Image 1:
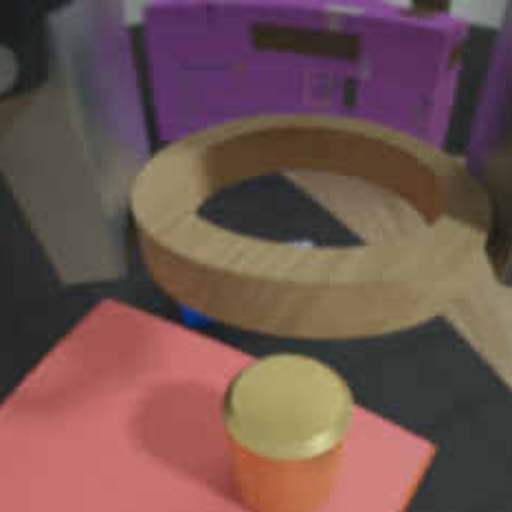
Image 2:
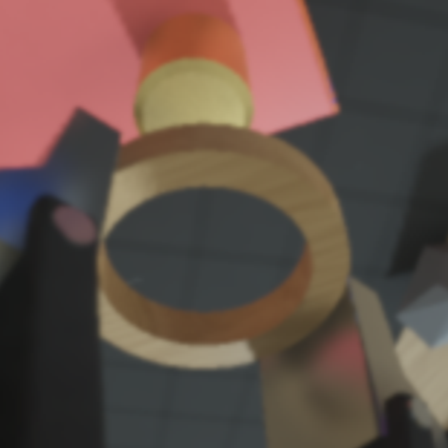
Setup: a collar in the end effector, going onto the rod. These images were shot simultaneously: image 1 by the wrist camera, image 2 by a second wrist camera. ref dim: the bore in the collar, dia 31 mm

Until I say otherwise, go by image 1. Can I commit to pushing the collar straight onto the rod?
Yes. It's lined up and straight, so push it straight on.
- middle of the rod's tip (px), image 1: [287, 396]
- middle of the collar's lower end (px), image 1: [310, 224]
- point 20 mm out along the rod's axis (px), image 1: [289, 316]
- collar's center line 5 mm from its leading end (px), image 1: [312, 191]
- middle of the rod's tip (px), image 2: [193, 118]
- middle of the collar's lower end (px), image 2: [204, 241]
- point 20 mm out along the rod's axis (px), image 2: [192, 174]
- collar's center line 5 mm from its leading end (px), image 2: [204, 263]
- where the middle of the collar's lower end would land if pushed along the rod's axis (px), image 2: [203, 123]
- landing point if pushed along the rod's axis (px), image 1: [300, 395]
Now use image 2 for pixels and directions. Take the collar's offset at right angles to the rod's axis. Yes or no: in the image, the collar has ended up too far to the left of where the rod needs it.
No
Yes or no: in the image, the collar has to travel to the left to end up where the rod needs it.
Yes
